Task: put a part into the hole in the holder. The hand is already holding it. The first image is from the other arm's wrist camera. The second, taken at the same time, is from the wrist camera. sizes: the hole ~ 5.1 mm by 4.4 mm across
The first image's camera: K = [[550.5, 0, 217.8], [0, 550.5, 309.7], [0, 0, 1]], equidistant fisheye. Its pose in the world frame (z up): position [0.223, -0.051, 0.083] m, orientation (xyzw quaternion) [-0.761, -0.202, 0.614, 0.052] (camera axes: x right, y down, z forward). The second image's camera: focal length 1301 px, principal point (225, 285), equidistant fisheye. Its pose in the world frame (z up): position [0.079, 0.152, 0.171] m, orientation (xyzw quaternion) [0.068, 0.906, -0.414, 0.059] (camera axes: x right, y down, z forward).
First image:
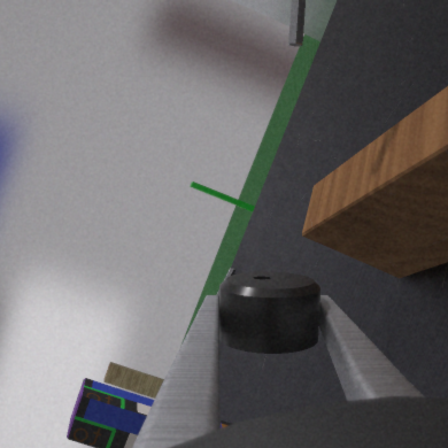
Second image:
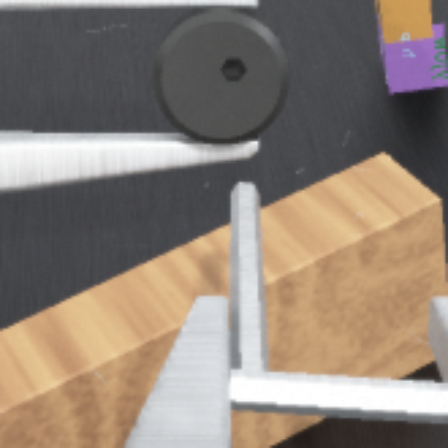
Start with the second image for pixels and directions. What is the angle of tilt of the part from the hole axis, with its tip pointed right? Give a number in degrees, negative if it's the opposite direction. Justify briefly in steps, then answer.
Tip at (244, 194)
50 mm back along its center line: (248, 339)
If it were straight, that would be at (254, 308)
The difference has a component of 5.1 px left
At about 8.91 px/mm, that's 5.1 / 8.91 = 0.6 mm
Its tail end leans asin(0.6 / 50) = 1° that way, so its tip points right
=> 1
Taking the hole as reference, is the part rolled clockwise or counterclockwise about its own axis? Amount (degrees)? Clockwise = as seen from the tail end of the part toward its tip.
Hard to tell from this view: probably between 22° clockwise and 7° counterclockwise. I'd look again from closer, or from another side.
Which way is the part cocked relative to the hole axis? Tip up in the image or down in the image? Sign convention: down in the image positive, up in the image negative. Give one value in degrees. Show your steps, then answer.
Tip at (244, 194)
50 mm back along its center line: (248, 339)
If it were straight, that would be at (254, 308)
The difference has a component of 32.0 px down in the image
At about 8.35 px/mm, that's 32.0 / 8.35 = 3.8 mm
Its tail end leans asin(3.8 / 50) = 4° that way, so its tip points up in the image
=> -4
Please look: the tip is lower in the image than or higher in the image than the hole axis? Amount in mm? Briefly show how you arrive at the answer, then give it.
Tip at (244, 194), hole at (233, 69)
Gap along the axis ≈ 62.6 mm
Pushed straight in, it lands at (238, 112)
Its miss has a component of 43.1 px down in the image
Scale that way ≈ 5.06 px/mm
Offset = 43.1 / 5.06 = 8.5 mm
=> 8.5 mm lower
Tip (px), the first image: (295, 45)
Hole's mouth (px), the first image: (261, 277)
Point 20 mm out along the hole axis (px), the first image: (262, 202)
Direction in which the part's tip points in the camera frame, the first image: [-0.08, 0.96, 0.26]
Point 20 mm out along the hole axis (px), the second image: (235, 87)
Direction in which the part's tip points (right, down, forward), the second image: [0.00, -0.39, 0.92]
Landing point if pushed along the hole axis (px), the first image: (293, 277)
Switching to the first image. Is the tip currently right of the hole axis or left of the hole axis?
Right
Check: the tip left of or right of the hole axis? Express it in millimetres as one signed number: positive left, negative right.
-8.4
